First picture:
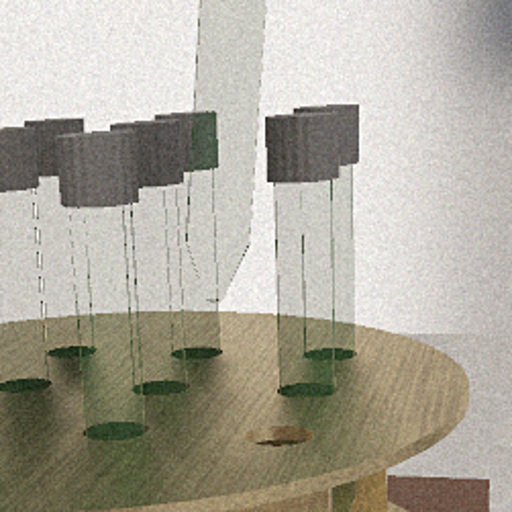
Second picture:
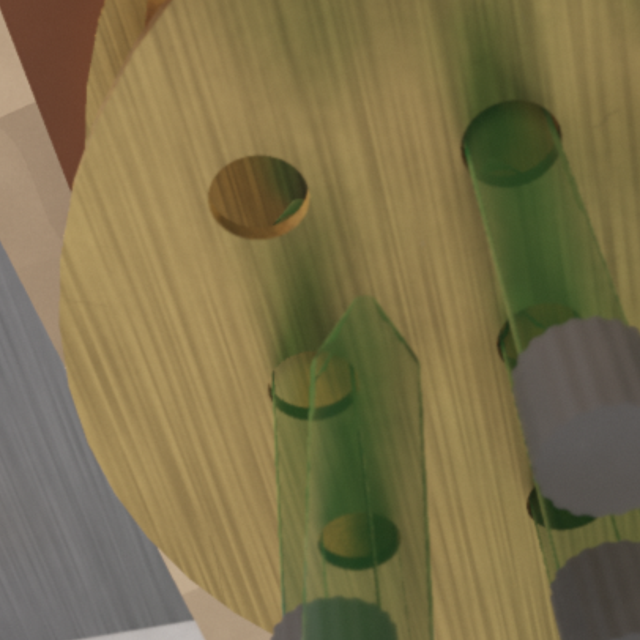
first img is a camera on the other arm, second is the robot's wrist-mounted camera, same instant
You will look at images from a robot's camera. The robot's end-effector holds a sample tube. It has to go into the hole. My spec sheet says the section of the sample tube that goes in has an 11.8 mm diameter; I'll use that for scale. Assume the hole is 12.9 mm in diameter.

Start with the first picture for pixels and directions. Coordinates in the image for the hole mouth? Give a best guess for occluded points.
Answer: (279, 435)

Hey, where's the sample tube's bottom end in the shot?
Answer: (213, 300)

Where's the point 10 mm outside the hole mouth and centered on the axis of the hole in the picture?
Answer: (277, 384)

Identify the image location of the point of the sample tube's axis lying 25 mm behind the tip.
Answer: (222, 163)

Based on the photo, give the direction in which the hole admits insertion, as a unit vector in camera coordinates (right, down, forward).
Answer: [0.06, 0.96, 0.29]

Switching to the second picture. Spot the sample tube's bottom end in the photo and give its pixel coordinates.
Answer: (365, 304)

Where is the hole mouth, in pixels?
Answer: (258, 198)

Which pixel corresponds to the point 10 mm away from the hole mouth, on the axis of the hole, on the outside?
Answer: (260, 243)

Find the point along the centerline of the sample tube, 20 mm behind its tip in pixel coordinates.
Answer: (366, 438)

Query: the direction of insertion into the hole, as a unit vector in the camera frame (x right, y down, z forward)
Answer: [-0.08, -0.58, 0.81]

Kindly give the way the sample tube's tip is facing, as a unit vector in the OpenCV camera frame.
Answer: [0.00, -0.66, 0.75]

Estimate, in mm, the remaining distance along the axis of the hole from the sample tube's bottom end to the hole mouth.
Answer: 25.8 mm

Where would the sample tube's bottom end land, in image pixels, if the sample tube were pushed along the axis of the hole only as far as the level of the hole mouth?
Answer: (348, 180)

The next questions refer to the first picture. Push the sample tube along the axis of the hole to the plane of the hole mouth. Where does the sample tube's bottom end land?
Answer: (219, 433)

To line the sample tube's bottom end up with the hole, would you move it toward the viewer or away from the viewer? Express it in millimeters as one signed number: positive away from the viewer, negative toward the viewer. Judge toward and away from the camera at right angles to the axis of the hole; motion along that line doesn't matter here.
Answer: -2.6

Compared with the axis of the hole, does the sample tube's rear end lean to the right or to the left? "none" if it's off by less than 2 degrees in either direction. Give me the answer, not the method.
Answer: right

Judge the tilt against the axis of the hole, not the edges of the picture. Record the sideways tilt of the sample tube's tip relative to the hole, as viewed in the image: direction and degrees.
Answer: Left, 6°

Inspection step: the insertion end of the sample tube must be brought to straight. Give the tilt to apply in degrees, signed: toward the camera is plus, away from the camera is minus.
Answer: -3°

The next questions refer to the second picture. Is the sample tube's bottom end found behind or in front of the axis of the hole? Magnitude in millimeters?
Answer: in front, 1.6 mm

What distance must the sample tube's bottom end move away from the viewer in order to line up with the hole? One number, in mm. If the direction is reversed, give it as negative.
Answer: 1.6
